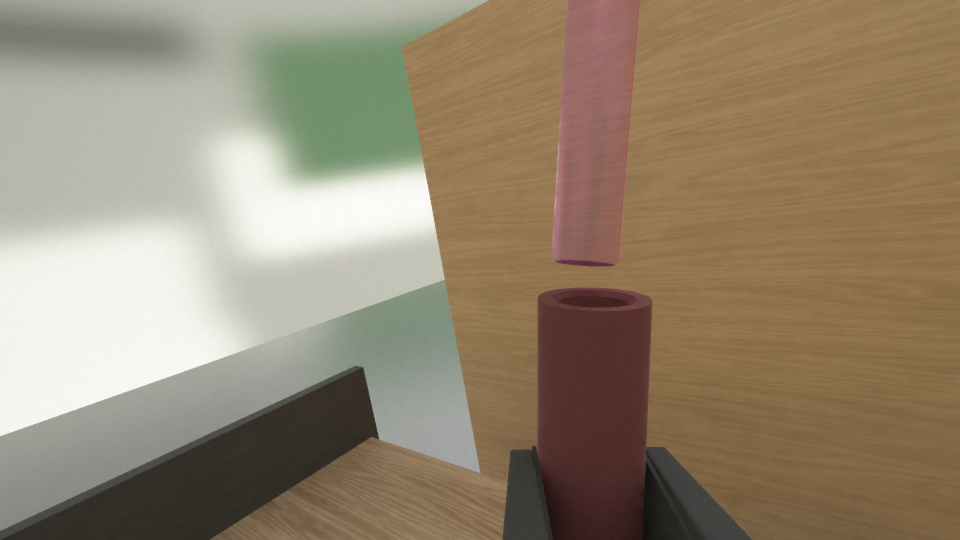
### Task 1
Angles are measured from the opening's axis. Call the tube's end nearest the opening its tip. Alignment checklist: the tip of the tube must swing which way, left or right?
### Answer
right

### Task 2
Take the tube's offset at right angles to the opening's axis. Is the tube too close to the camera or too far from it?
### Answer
Too far

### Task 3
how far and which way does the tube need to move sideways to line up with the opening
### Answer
1.6 mm right

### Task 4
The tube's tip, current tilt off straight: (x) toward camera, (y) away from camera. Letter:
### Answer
x
